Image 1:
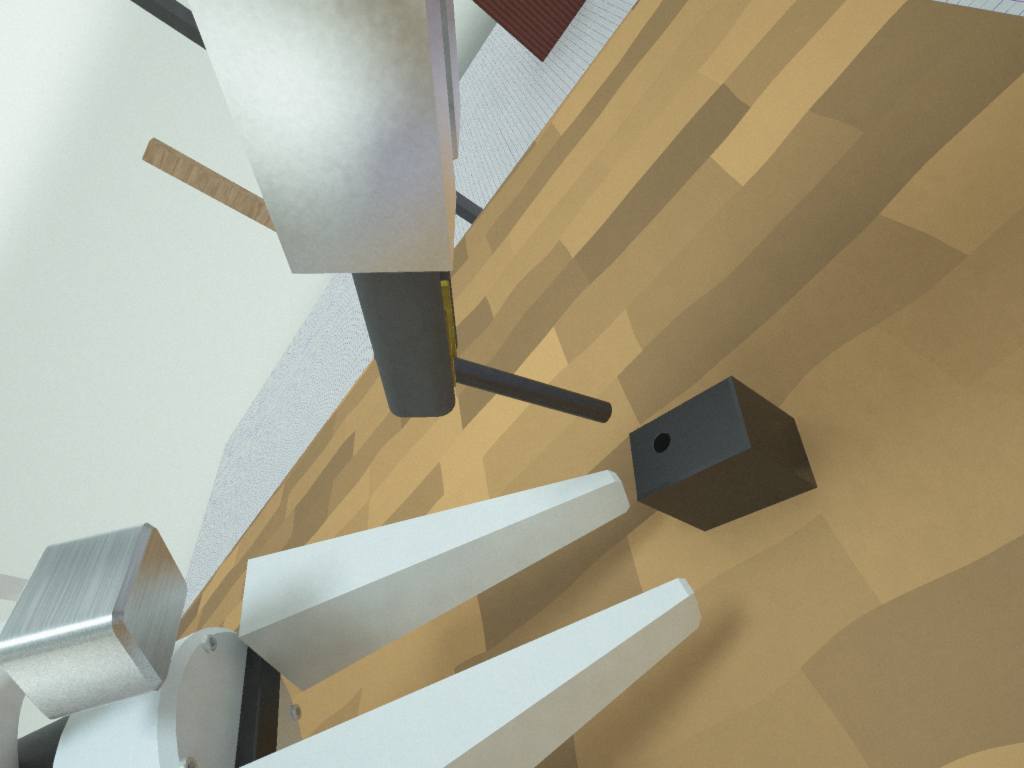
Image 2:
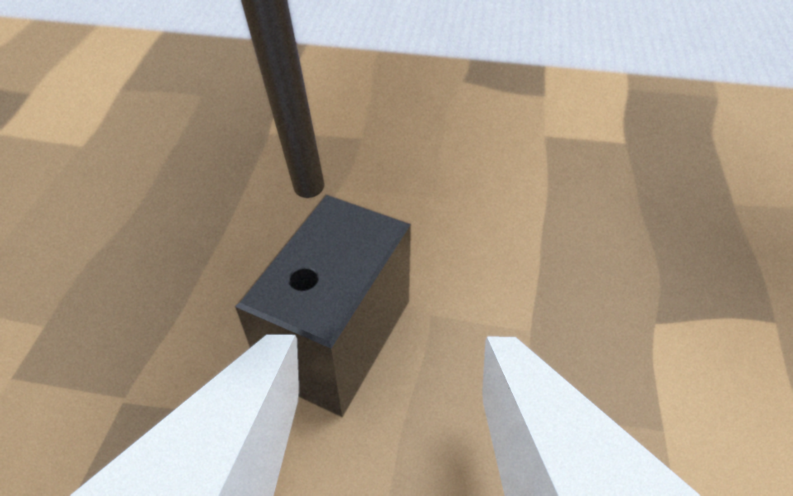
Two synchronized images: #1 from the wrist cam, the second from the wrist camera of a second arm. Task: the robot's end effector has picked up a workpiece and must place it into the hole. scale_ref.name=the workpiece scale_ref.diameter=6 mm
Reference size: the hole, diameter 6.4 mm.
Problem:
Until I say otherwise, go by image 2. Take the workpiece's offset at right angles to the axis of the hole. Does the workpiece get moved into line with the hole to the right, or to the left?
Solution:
left
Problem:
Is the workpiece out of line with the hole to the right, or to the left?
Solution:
right
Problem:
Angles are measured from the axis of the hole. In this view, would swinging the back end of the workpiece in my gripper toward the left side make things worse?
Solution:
Yes
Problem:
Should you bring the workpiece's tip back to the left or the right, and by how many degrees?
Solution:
The left, 3°
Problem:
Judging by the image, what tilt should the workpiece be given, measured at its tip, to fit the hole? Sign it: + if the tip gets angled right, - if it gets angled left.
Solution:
-3°
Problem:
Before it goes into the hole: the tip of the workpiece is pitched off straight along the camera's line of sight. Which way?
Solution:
Away from the lens
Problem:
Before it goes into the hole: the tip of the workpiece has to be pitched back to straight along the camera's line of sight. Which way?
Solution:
Toward the lens
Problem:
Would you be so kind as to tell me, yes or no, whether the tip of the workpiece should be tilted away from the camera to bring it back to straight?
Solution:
No
